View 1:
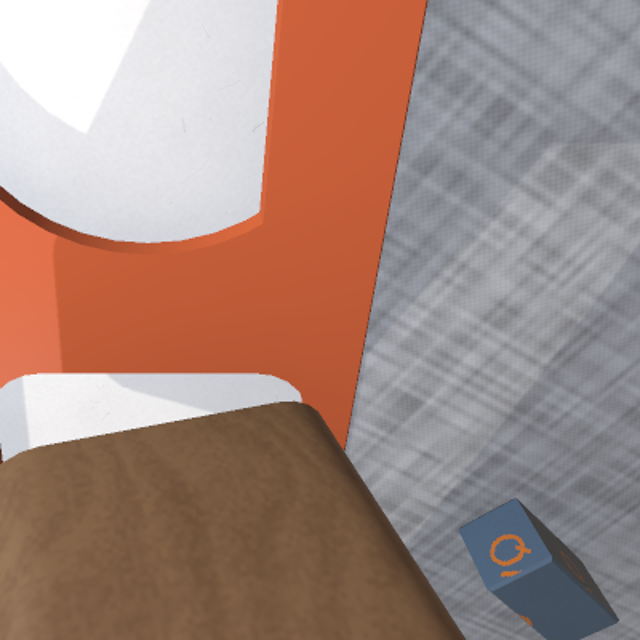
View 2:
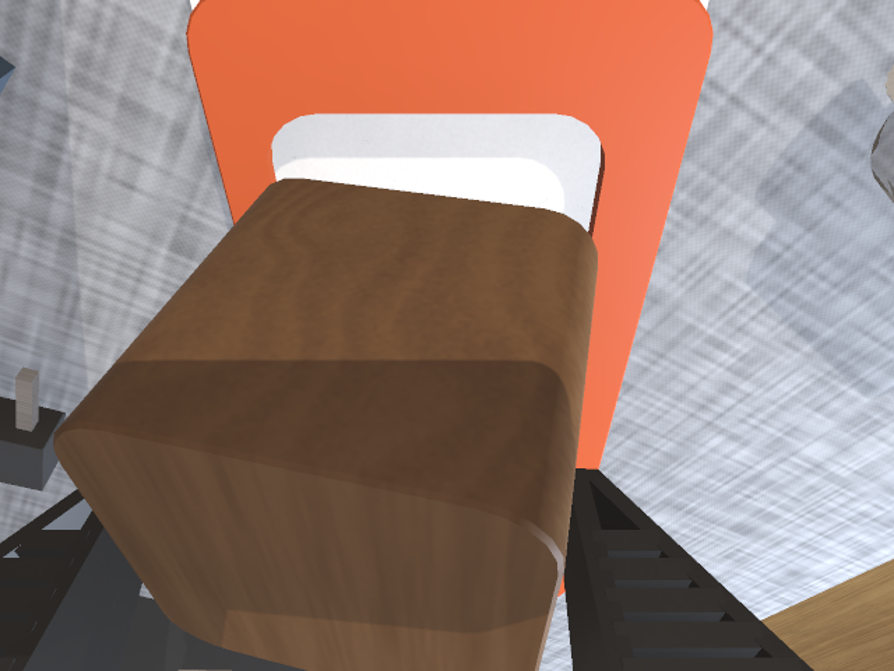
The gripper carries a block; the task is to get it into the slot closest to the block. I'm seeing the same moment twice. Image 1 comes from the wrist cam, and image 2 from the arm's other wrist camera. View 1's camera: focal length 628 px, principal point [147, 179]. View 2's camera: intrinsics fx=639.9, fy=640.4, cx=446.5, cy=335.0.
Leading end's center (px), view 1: [161, 542]
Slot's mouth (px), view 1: [148, 487]
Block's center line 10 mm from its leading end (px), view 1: [177, 601]
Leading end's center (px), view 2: [423, 328]
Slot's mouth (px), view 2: [437, 260]
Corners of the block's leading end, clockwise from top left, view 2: [247, 169], [608, 214], [561, 452], [302, 403]
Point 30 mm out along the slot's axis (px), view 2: [435, 374]
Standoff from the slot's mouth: 14 mm
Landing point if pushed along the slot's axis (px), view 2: [425, 279]
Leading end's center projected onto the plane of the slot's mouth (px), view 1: [160, 471]
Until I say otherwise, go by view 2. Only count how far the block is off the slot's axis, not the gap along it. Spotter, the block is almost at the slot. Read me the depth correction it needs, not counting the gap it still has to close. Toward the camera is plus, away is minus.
+5 mm
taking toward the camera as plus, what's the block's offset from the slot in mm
-5 mm
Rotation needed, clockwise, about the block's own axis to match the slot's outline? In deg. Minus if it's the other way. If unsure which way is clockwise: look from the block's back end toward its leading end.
0
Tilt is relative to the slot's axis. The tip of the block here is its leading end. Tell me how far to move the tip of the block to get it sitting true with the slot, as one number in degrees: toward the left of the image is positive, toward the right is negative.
13°
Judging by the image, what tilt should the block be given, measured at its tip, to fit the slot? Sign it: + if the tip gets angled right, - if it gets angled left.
-13°
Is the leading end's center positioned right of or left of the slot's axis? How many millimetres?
2 mm left
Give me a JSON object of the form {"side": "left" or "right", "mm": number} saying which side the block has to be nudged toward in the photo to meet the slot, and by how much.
{"side": "right", "mm": 2}
